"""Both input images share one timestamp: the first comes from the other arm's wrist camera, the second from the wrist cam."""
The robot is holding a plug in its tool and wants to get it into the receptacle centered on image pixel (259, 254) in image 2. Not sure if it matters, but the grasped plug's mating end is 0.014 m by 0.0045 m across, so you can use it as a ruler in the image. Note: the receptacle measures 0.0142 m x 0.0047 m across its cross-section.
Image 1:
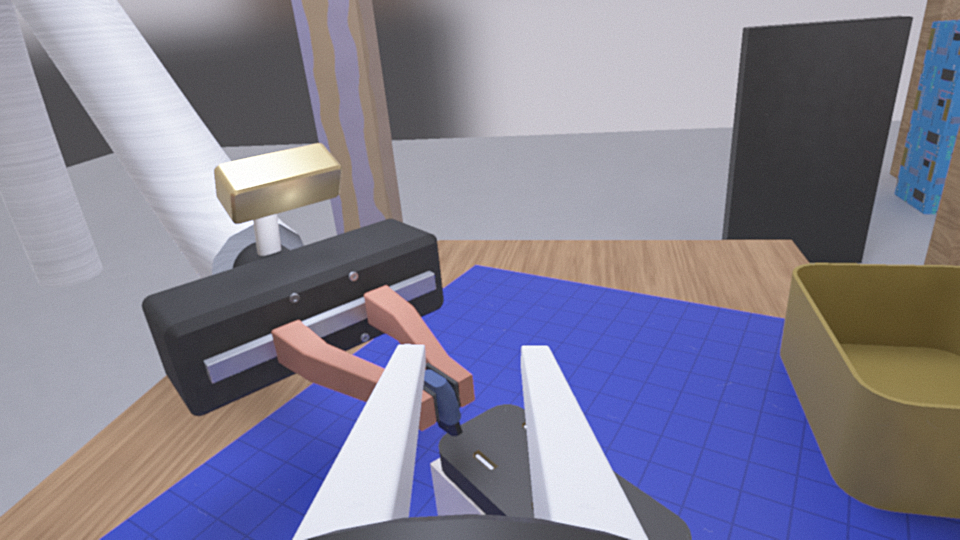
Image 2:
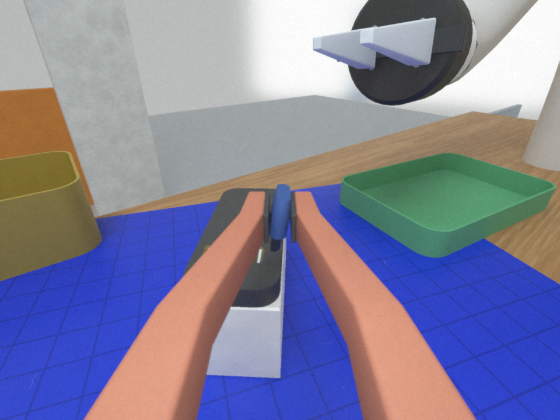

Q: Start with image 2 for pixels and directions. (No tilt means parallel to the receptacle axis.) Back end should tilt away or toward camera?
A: away
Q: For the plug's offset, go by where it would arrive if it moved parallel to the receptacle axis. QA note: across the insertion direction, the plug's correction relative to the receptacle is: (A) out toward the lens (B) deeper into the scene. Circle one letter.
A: B
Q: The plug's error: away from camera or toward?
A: Toward the camera.
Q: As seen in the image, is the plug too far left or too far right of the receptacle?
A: Too far right
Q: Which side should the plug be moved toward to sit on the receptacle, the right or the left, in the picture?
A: left
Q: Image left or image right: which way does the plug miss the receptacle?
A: Image right
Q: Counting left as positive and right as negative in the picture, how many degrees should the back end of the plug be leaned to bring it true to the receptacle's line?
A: 7.8°
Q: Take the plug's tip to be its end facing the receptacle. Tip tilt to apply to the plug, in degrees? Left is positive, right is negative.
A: -7.8°
